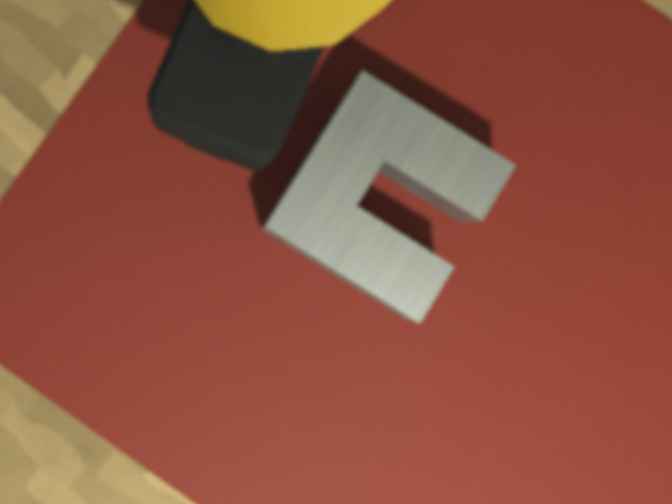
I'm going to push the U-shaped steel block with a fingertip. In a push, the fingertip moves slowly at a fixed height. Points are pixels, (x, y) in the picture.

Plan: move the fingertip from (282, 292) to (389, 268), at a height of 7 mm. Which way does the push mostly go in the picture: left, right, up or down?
right

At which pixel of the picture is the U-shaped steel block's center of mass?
(377, 194)

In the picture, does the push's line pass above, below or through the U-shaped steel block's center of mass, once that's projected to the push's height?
Below it

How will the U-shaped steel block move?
It slides, and turns counterclockwise by about 25° (seen from above).
